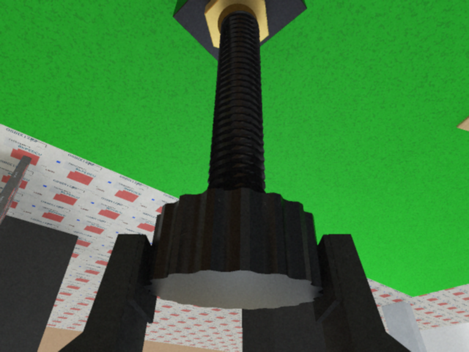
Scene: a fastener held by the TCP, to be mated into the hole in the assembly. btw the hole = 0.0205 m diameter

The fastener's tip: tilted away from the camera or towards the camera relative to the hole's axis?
Towards
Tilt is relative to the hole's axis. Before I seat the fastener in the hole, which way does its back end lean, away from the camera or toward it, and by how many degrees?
Away from the camera, by 6 degrees.
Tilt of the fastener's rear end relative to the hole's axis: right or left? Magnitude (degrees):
Left, 2 degrees
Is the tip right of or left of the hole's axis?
Right
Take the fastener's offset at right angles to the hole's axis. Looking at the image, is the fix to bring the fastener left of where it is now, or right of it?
The fix is to bring it left.
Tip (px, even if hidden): [240, 28]
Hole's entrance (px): [237, 24]
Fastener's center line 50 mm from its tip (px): [238, 97]
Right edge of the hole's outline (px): [257, 24]
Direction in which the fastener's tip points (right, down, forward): [0.02, -0.84, 0.54]
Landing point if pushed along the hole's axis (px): [240, 25]
